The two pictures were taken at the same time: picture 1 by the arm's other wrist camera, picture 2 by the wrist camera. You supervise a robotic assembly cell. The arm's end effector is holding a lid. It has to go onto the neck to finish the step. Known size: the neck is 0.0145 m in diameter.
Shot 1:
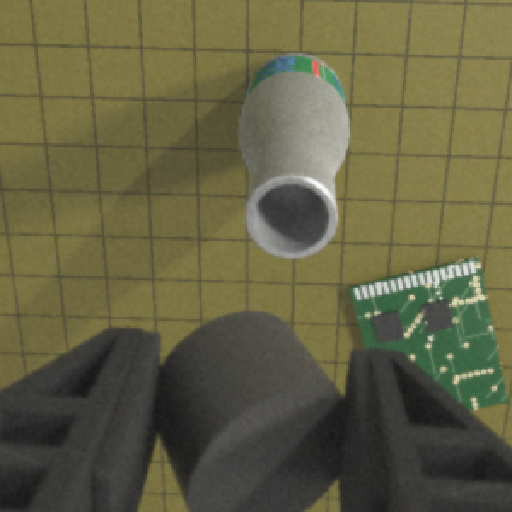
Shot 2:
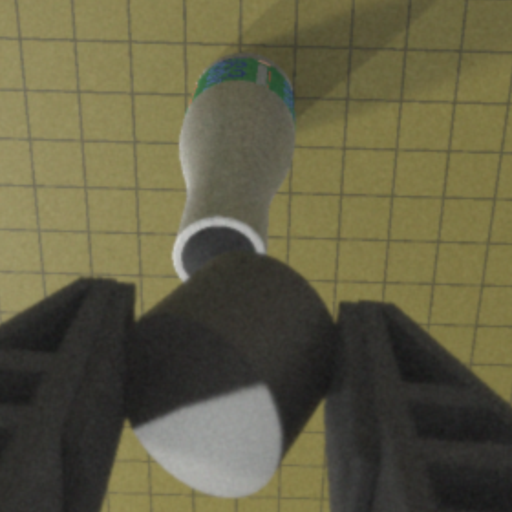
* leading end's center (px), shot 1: (227, 377)
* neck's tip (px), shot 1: (291, 218)
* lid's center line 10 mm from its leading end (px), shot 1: (261, 437)
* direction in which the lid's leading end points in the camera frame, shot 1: [-0.45, -0.36, 0.82]
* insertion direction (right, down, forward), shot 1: [0.01, -0.33, 0.94]
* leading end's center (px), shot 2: (262, 328)
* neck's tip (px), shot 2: (219, 259)
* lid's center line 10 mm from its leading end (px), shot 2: (214, 381)
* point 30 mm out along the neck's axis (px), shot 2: (196, 413)
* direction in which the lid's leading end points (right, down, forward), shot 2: [0.47, -0.22, 0.85]
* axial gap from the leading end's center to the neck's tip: 26.2 mm
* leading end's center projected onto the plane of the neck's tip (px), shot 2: (268, 210)
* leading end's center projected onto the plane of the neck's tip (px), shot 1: (244, 266)
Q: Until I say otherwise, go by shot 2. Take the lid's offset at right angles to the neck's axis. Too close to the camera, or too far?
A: Too close.
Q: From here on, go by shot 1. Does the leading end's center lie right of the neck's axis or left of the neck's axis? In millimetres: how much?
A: left, 6.6 mm
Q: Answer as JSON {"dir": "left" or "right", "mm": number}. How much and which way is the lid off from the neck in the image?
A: {"dir": "left", "mm": 6.6}
